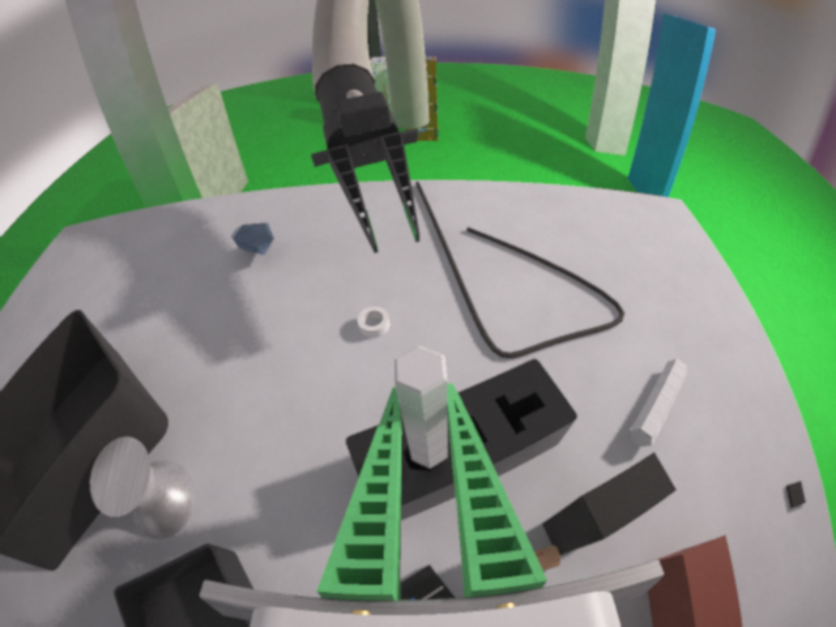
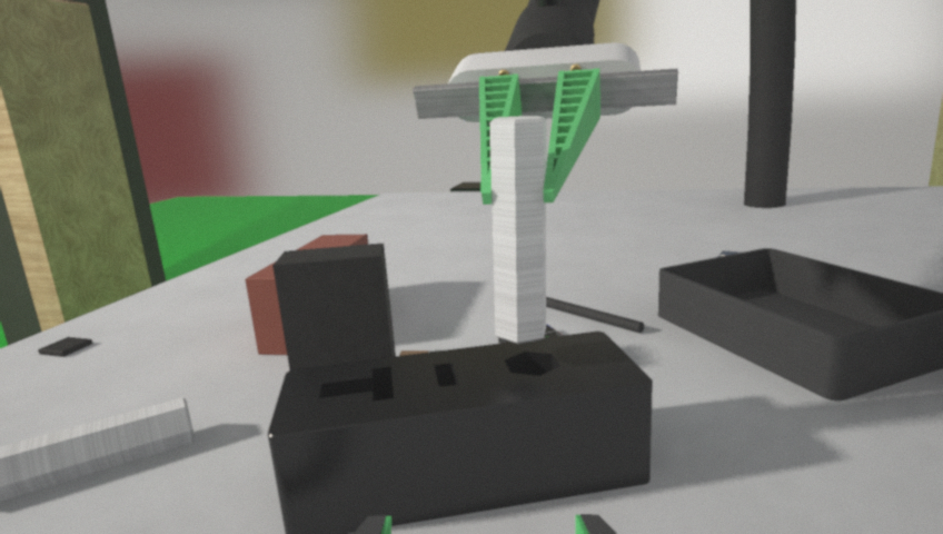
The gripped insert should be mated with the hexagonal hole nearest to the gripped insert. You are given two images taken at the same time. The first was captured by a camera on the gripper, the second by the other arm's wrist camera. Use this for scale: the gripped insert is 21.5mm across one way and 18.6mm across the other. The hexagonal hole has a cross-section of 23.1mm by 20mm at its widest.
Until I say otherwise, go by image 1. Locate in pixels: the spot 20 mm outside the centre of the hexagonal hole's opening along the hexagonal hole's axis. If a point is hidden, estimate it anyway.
(420, 441)
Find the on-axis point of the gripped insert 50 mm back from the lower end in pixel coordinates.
(424, 409)
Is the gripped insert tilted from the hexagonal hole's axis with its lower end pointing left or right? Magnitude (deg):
right, 2°
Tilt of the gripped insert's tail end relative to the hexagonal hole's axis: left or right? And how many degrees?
left, 2°
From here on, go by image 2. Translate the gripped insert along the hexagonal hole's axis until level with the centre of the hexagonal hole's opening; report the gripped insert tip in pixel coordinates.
(522, 360)
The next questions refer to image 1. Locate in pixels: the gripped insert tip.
(429, 450)
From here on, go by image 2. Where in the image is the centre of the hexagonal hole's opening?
(531, 363)
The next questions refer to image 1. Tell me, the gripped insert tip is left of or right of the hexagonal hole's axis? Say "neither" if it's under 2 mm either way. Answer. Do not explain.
right
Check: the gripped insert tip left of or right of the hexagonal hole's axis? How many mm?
right, 4 mm
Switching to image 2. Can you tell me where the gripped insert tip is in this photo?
(521, 333)
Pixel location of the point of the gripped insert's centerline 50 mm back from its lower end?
(519, 209)
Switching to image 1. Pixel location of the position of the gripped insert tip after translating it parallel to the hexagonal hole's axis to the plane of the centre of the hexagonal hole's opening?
(429, 457)
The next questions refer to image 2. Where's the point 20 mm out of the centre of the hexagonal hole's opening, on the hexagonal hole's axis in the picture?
(530, 315)
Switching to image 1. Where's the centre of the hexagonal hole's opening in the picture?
(421, 454)
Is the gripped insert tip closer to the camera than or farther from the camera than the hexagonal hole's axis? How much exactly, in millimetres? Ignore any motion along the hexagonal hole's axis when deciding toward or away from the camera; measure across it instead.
closer, 2 mm
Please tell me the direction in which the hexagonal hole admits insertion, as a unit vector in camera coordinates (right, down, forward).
[0.06, 0.64, 0.77]
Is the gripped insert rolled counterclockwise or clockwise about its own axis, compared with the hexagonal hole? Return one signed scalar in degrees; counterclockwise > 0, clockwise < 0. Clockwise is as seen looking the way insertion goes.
-22
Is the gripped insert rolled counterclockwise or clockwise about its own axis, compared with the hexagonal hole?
clockwise
